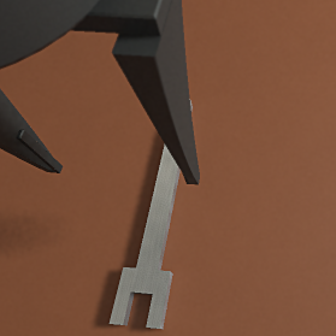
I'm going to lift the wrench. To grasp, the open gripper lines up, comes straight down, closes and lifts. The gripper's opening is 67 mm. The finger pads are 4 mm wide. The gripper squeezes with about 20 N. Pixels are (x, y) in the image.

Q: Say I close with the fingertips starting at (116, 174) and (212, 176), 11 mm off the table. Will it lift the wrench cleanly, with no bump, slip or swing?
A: No.
